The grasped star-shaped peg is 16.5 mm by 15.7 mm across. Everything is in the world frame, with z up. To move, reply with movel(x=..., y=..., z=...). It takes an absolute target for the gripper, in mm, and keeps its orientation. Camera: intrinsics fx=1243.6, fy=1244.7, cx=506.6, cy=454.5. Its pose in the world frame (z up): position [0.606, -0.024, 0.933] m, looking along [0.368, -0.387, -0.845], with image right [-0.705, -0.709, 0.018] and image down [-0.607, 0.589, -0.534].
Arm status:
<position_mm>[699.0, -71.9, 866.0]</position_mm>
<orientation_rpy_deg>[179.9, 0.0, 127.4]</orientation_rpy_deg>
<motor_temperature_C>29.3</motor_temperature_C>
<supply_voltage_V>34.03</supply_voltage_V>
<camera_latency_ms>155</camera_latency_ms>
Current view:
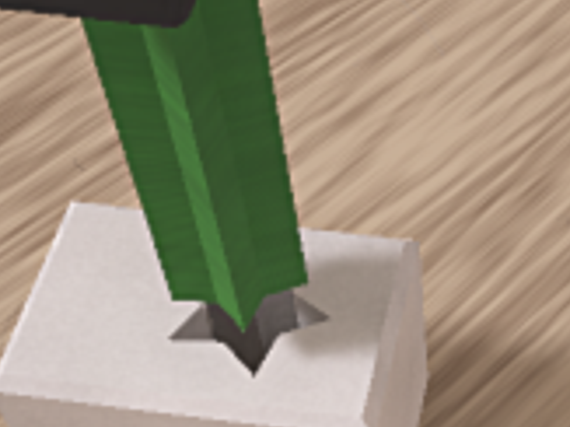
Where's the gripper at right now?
[699.0, -71.9, 866.0]
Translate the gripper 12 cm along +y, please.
movel(x=699.0, y=48.1, z=866.0)
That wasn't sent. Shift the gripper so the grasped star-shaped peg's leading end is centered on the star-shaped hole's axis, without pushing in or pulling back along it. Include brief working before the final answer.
Now at [699.0, -71.9, 866.0]
Move by [0.0, -0.1, 0.0]
x: 699.0 + 0.0 = 699.0
y: -71.9 - 0.1 = -72.0
z: 866.0 + 0.0 = 866.0
Answer: movel(x=699.0, y=-72.0, z=866.0)
